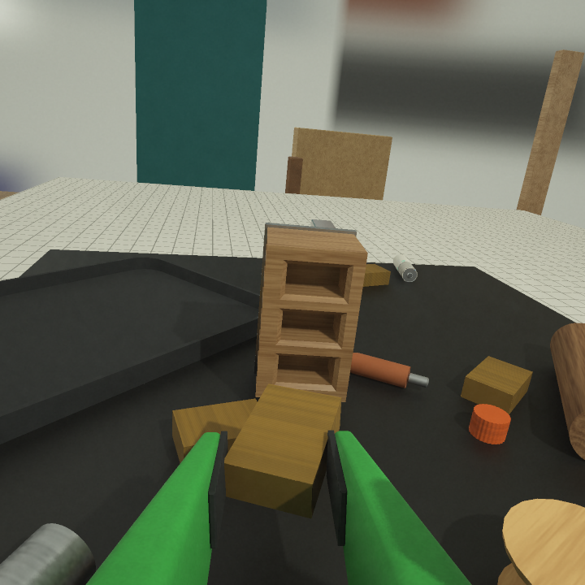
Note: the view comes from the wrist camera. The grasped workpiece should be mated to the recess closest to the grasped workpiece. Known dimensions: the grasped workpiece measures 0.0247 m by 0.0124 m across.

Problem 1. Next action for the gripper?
Swing the grasped workpiece's tail end 20° right and 2° toward the camera, pivoting on its leading end. Twist it 4° clockwise, as seen from its tail end. Shift the grasped workpiece 7.2 mm right. Then slide it straight in.
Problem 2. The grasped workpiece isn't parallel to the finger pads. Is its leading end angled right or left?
Right
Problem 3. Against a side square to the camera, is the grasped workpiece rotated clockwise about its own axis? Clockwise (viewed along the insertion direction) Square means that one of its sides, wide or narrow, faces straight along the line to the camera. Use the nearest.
No
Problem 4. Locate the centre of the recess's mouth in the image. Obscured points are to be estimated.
[311, 329]
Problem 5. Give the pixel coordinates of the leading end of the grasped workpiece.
[303, 405]
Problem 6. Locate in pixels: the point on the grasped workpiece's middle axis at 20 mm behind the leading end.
[285, 447]
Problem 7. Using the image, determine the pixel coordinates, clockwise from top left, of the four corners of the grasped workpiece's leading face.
[268, 383], [341, 397], [339, 428], [268, 413]
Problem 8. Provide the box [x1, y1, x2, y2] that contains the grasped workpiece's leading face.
[268, 383, 341, 428]
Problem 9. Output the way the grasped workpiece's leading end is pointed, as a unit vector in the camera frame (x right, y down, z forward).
[0.29, -0.41, 0.87]
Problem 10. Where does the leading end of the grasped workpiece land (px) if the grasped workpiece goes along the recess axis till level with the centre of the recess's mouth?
[295, 332]
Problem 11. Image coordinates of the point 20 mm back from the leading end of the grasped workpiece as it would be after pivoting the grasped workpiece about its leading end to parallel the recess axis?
[308, 444]
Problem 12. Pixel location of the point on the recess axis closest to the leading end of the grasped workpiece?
[325, 401]
